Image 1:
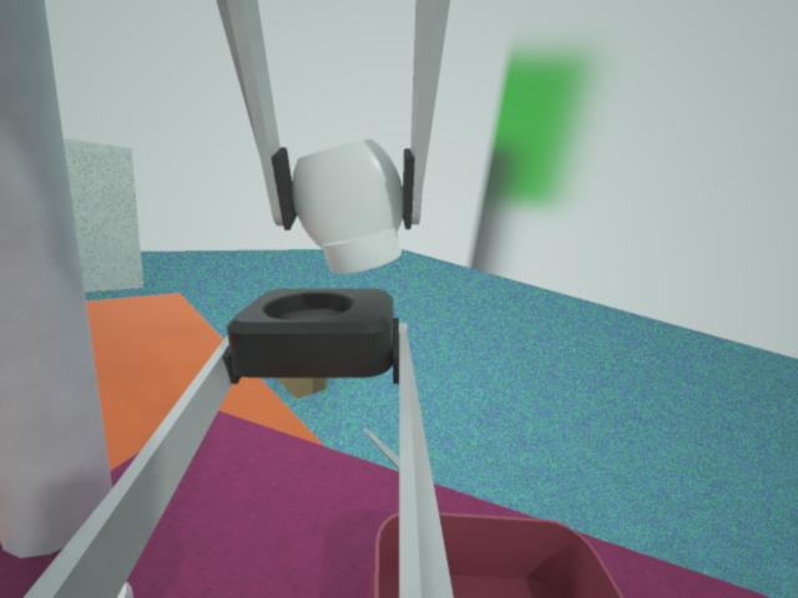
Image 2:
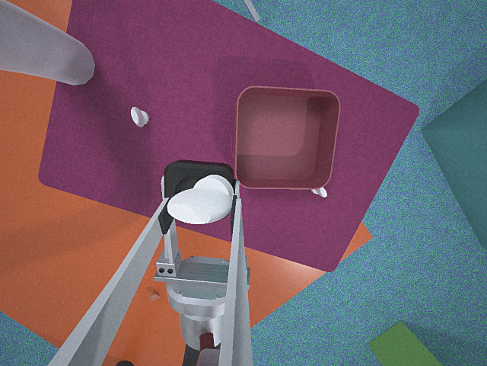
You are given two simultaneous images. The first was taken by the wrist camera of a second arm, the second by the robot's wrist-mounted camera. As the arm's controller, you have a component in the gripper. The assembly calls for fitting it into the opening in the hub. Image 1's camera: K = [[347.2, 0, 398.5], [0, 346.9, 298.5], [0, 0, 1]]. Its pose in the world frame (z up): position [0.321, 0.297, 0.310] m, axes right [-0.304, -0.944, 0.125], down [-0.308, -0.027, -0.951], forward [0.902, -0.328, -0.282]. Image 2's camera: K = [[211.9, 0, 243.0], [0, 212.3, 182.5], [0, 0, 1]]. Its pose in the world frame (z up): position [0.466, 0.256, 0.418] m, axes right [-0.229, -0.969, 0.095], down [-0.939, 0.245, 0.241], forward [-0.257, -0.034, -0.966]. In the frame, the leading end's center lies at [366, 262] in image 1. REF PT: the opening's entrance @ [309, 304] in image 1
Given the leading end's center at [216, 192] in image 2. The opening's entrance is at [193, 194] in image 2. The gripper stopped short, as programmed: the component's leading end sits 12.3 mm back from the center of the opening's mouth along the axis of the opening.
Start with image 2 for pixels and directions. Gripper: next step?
Swing the component's rear end 14 degrees right, pivoting on its leading end. Shift the component 19 mm left and 5 mm down in the image. Then guide it straight in.
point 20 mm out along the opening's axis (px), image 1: [304, 241]
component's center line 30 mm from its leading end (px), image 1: [339, 166]
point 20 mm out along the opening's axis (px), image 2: [184, 204]
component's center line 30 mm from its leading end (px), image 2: [193, 210]
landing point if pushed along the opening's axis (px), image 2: [219, 187]
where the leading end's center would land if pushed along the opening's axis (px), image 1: [367, 298]
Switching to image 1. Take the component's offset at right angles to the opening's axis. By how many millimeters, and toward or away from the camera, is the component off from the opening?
3 mm away from the camera.
